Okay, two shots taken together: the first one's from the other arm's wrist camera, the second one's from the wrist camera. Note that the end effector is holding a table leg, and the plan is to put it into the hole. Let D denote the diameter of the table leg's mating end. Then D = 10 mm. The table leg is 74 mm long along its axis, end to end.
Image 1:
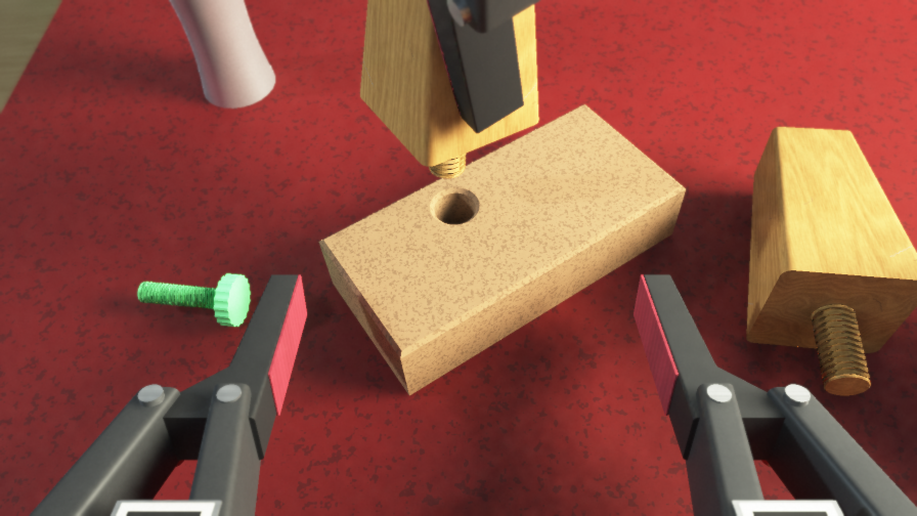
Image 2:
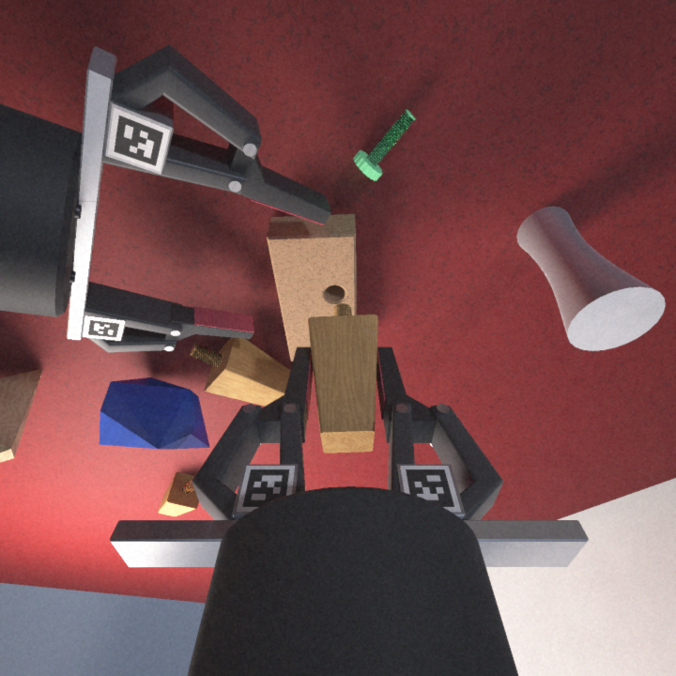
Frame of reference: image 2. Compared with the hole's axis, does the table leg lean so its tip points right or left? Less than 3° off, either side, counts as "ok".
ok
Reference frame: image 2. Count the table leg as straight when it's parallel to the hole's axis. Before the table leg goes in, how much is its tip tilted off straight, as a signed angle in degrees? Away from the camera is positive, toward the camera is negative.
-6.3°
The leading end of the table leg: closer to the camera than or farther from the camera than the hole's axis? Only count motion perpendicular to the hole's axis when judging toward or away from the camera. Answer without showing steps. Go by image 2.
Farther
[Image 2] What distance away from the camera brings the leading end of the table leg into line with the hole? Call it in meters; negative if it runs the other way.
-0.0008
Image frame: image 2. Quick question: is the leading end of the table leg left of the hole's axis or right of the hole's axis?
Right
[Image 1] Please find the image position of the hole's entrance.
(454, 206)
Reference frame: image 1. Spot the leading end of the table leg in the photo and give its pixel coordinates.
(446, 167)
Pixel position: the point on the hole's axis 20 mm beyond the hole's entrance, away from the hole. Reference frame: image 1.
(450, 153)
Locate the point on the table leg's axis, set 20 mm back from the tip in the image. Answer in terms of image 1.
(448, 105)
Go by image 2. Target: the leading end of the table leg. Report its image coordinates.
(342, 309)
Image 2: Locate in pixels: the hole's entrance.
(334, 294)
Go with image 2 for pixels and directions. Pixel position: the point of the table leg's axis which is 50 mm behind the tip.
(345, 391)
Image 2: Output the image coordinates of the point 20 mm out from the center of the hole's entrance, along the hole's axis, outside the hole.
(334, 319)
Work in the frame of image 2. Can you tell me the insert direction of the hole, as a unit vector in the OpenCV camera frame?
[0.00, -0.71, 0.71]
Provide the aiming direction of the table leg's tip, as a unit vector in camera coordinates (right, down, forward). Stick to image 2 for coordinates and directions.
[-0.02, -0.78, 0.62]
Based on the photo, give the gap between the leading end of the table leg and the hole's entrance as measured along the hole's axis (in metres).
0.0113 m
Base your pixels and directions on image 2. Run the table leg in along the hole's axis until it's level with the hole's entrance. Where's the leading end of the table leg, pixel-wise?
(342, 295)
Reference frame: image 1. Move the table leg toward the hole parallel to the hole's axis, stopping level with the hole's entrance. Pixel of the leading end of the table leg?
(449, 195)
